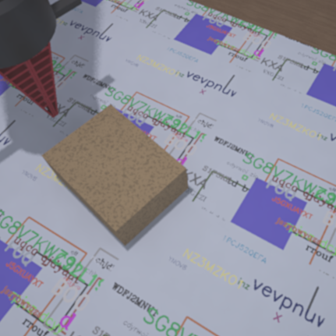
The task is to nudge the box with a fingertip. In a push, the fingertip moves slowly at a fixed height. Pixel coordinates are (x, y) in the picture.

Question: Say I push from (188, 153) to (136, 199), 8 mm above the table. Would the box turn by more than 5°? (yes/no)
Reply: yes
